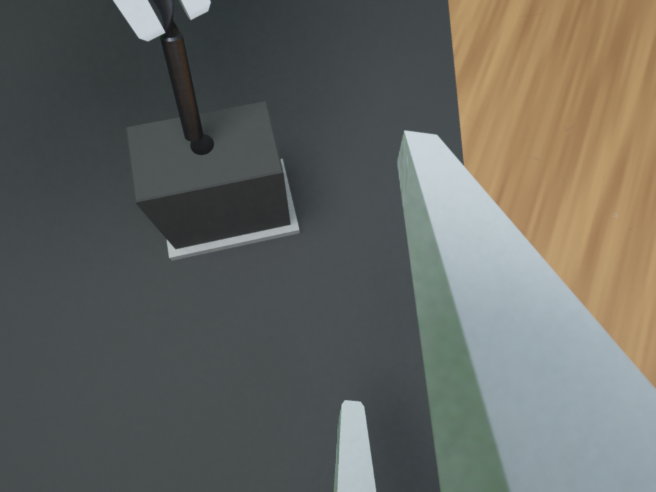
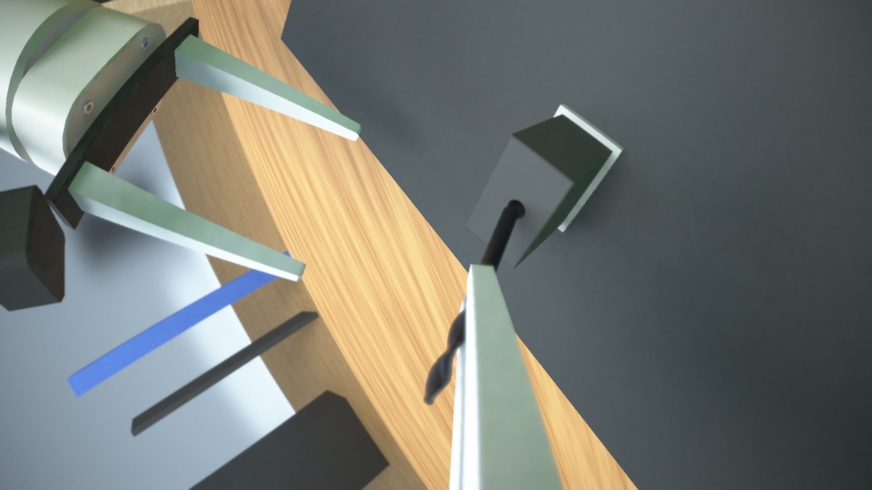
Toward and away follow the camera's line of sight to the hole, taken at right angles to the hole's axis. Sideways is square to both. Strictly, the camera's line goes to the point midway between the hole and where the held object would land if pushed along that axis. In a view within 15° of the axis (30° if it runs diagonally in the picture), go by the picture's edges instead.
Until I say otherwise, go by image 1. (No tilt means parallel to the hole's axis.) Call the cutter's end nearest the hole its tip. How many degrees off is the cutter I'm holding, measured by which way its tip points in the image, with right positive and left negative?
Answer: -9°

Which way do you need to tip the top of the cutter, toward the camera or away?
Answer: toward

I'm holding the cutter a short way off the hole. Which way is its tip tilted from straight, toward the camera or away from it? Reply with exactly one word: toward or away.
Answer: toward

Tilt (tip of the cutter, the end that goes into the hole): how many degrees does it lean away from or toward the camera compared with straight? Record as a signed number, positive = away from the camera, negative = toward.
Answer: -19°

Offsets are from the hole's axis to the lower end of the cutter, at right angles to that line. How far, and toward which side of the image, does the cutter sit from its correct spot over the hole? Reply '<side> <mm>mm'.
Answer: left 1.1mm

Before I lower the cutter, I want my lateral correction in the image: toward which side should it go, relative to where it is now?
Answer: The right.

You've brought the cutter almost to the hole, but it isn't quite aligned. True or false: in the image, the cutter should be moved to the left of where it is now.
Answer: False
